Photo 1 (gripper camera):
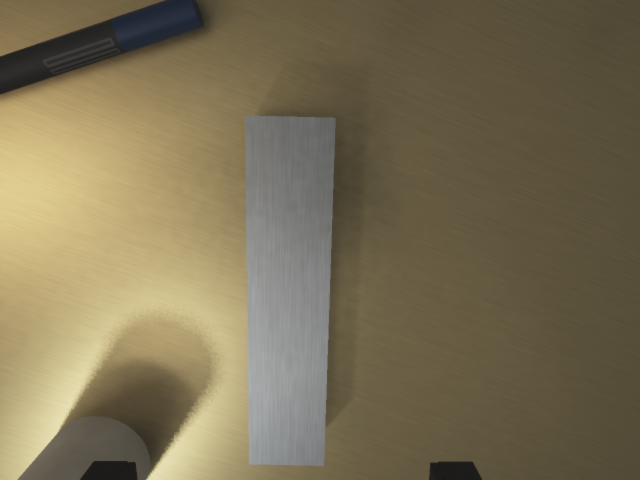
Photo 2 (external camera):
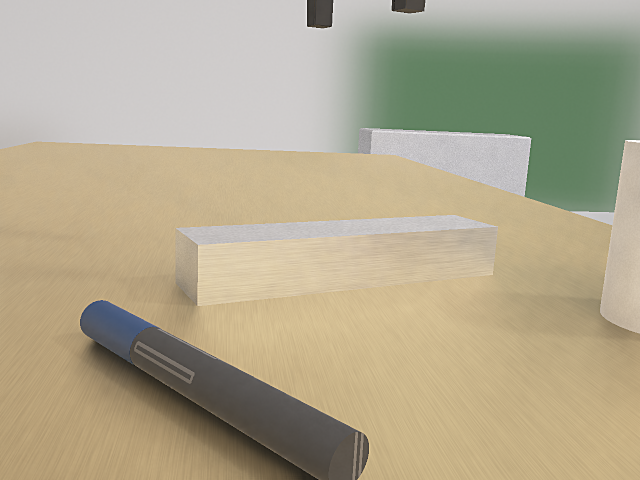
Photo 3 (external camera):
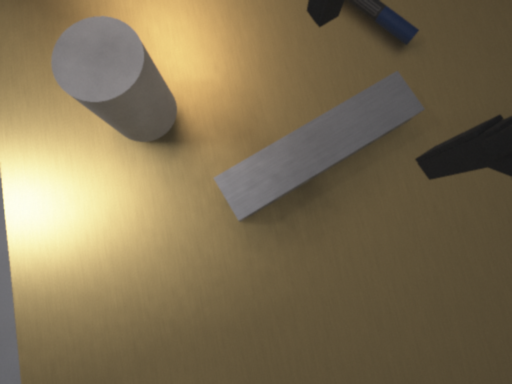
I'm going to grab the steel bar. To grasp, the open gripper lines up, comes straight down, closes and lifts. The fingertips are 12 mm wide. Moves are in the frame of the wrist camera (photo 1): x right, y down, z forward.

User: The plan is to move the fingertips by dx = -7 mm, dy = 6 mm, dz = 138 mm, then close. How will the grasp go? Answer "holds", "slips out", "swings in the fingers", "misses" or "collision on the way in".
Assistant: swings in the fingers

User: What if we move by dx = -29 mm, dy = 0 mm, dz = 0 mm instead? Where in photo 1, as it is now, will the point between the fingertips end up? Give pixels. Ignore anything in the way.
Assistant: (176, 479)

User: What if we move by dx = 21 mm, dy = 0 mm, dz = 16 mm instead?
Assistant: (356, 452)
